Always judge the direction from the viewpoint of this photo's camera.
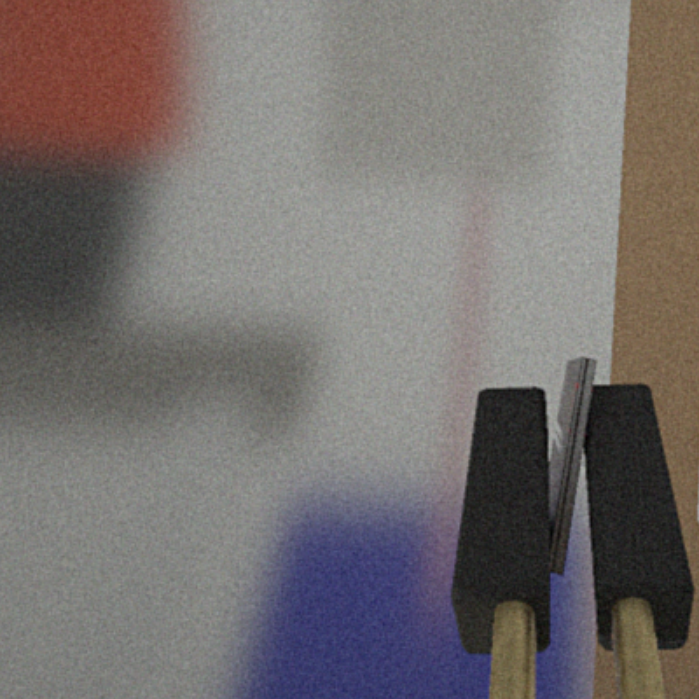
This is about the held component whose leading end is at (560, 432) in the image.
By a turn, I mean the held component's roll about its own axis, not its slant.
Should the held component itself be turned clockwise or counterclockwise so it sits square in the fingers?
counterclockwise

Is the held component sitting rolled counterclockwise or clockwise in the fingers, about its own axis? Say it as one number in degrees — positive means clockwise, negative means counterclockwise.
13.6
